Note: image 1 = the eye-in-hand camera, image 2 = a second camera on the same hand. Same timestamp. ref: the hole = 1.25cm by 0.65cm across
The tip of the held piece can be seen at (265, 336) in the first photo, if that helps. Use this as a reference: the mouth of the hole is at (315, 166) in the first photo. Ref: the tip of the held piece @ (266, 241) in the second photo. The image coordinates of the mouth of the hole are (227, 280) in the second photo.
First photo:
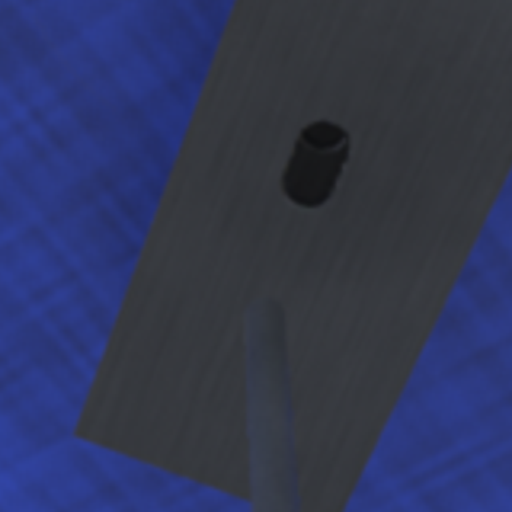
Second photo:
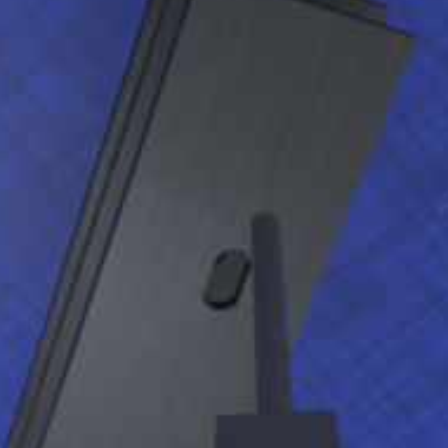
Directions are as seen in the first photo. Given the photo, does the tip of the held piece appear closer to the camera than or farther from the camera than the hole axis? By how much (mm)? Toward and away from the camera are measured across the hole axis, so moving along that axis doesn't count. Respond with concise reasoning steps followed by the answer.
The first photo: tip at (265, 336), hole at (315, 166)
The second photo: tip at (266, 241), hole at (227, 280)
Let g be the gap along the axis, d the offset away from the first photo's camera, and s the offset to the right in the first photo
s ≈ -0.7 mm
In the first photo it looks 22.0 mm out along the axis: 0.44 g + 0.9 d = 22.0
In the second photo it looks -4.2 mm out along the axis: 0.48 g - 0.77 d - 0.42 s = -4.2
Solving: g = 16.7 mm, d = 16.3 mm
=> farther, 16.3 mm
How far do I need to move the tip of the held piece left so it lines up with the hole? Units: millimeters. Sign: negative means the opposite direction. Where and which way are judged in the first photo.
-0.7
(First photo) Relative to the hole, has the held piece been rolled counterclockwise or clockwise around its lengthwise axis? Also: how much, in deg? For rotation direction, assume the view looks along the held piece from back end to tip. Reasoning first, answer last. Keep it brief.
Across its tip, its midline runs from (245, 337) to (285, 335)
Matched to the hole, that would run from (247, 330) to (284, 342)
So it's rolled about 23° counterclockwise
=> counterclockwise, 23°
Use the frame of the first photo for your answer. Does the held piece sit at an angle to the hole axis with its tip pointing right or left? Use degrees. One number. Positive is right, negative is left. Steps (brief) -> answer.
Tip at (265, 336)
30 mm back along its center line: (272, 464)
If it were straight, that would be at (230, 471)
The difference has a component of 39.6 px right
At about 8.99 px/mm, that's 39.6 / 8.99 = 4.4 mm
Its back end leans asin(4.4 / 30) = 8° that way, so its tip points left
=> -8
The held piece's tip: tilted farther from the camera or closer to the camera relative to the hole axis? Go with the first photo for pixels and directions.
farther
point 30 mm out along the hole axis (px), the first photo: (286, 278)
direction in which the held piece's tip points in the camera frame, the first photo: [-0.07, -0.50, 0.86]
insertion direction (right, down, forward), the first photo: [0.09, -0.53, 0.85]
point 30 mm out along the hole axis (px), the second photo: (256, 363)
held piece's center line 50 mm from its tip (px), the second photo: (275, 412)
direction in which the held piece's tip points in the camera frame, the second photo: [-0.07, -0.50, 0.86]
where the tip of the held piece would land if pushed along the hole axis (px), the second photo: (249, 201)
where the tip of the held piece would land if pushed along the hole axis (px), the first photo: (282, 272)
